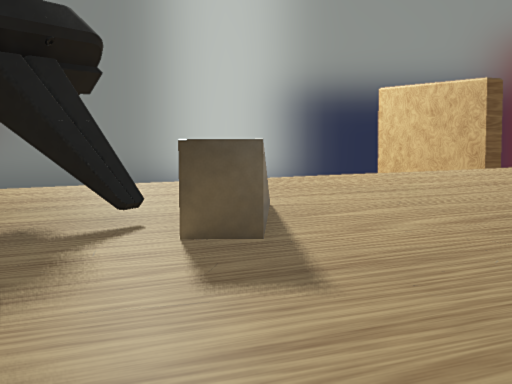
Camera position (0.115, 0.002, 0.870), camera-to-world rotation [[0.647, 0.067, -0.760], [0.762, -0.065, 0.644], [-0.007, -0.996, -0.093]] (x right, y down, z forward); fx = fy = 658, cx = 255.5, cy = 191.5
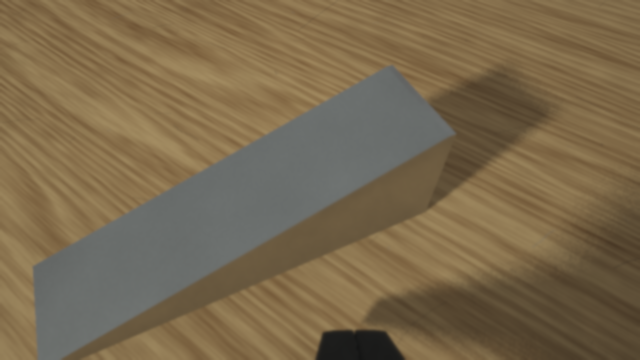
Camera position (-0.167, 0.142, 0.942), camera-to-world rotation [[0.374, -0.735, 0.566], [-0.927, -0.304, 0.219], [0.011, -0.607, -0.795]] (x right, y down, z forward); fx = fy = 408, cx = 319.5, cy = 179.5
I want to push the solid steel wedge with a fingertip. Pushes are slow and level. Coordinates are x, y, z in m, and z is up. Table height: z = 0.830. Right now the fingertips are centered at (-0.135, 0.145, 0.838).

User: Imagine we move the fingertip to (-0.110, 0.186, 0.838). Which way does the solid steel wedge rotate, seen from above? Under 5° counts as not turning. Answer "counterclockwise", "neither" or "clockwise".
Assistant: clockwise
